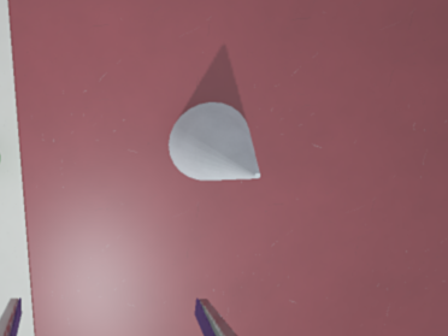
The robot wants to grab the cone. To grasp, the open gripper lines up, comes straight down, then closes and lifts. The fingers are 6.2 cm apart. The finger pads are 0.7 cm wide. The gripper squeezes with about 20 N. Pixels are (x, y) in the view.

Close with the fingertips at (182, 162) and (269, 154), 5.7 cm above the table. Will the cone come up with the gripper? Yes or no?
Yes
